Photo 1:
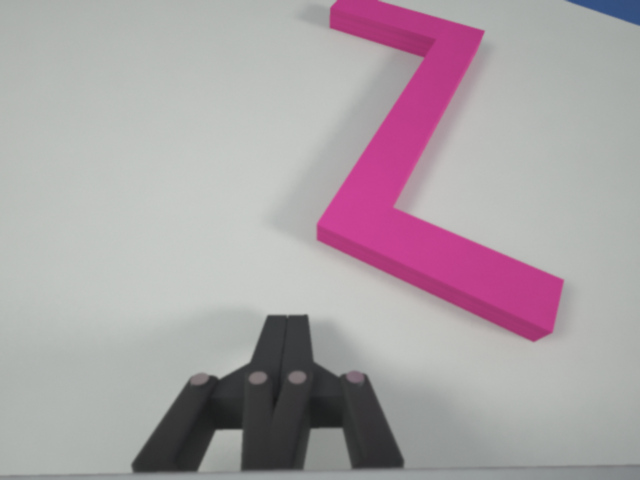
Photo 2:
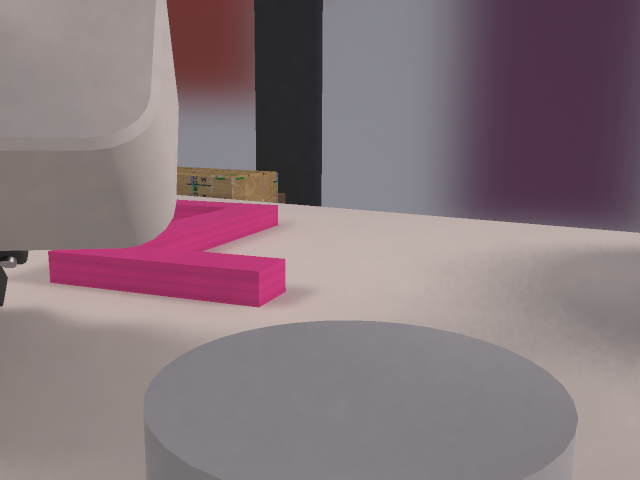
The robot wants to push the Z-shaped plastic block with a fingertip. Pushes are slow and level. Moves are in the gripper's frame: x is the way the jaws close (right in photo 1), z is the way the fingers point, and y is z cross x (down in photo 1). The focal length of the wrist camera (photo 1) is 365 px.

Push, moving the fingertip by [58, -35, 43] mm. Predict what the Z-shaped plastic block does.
It slides, and turns counterclockwise by about 10° (seen from above).

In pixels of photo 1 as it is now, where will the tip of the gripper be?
[425, 202]

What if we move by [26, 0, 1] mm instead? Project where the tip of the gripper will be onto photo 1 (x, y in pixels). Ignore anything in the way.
[360, 325]

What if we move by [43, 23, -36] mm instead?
[429, 463]
